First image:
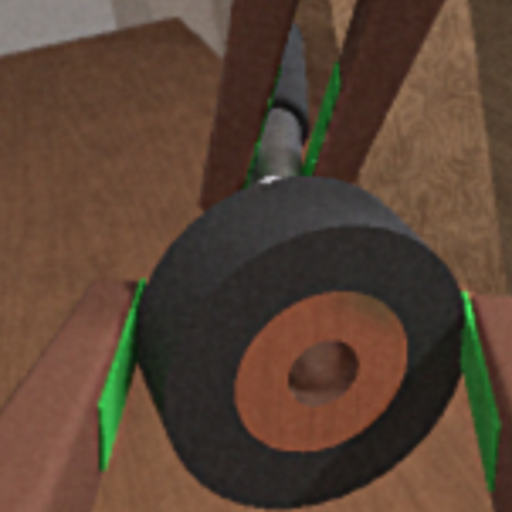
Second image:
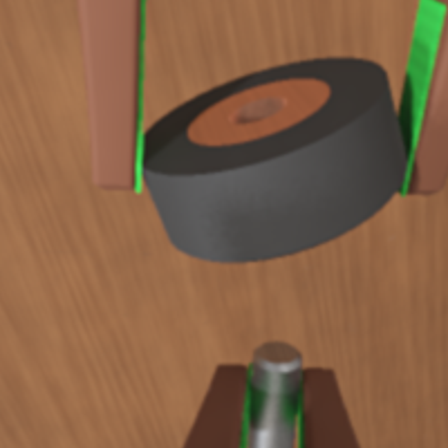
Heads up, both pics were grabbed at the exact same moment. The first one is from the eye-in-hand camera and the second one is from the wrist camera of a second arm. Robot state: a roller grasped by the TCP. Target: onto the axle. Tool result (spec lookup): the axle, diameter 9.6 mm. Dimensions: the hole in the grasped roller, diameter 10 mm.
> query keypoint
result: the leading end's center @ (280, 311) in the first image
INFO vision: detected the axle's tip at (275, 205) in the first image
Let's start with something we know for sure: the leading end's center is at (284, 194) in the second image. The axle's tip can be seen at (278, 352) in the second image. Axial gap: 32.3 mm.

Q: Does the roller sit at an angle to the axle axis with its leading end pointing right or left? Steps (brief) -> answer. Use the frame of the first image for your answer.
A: Leading end at (280, 311)
10 mm back along its center line: (307, 349)
If it were straight, that would be at (281, 350)
The difference has a component of 25.9 px right
At about 7.5 px/mm, that's 25.9 / 7.5 = 3.5 mm
Its back end leans asin(3.5 / 10) = 20° that way, so its leading end points left
=> Left

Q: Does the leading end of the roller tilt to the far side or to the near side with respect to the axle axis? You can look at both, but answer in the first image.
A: Near side

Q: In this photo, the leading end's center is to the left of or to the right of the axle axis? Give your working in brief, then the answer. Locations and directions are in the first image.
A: Leading end at (280, 311), axle at (275, 205)
Gap along the axis ≈ 32.3 mm
Pushed straight on, it lands at (280, 211)
Its miss has a component of 4.2 px right
Scale that way ≈ 5.94 px/mm
Offset = 4.2 / 5.94 = 0.7 mm
=> Right
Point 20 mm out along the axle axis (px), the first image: (275, 262)
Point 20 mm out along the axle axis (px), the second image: (285, 260)
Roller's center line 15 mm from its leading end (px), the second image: (259, 114)
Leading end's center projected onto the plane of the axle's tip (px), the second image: (273, 349)
